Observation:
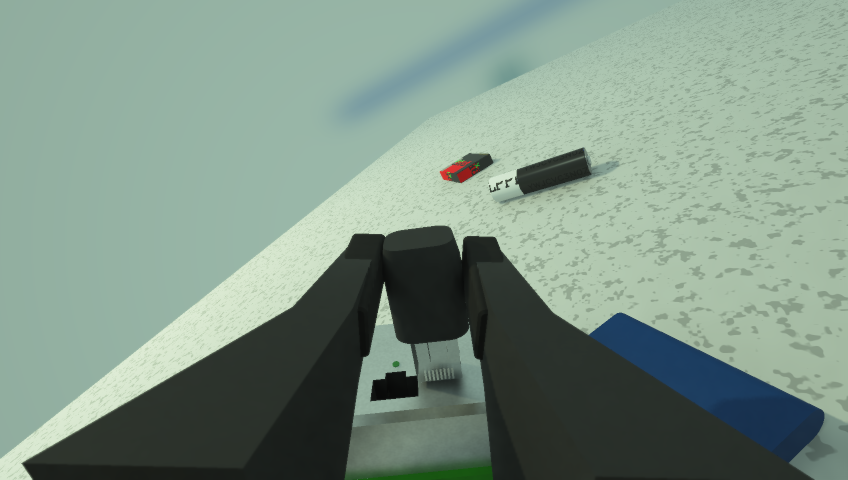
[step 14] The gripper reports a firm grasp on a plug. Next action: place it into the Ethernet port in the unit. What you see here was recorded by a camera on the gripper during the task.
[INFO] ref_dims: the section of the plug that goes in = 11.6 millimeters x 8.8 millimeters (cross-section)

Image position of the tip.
(439, 371)
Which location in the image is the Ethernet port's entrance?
(394, 387)
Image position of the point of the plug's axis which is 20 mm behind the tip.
(429, 309)
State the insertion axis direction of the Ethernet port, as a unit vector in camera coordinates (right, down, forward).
[0.10, 0.91, 0.39]
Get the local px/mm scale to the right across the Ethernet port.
3.9
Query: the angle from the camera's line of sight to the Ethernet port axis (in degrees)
46°
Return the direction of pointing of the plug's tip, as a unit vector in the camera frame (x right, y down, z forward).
[0.14, 0.91, 0.39]
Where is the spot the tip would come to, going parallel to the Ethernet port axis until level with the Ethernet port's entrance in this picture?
(440, 375)
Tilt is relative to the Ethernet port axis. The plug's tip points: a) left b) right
b
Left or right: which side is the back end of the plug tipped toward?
Left
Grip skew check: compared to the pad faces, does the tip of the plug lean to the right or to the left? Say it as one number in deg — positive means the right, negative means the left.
9
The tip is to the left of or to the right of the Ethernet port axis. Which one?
right
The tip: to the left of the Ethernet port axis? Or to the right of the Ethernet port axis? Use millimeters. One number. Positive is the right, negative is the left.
12.4
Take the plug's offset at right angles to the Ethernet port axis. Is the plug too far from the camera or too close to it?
Too far from the camera, by 1.6 mm.
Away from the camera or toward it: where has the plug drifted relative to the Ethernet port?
Away from it
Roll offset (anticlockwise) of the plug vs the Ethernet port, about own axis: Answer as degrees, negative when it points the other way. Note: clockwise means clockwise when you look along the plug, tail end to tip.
-2
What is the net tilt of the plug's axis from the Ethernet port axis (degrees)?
2°
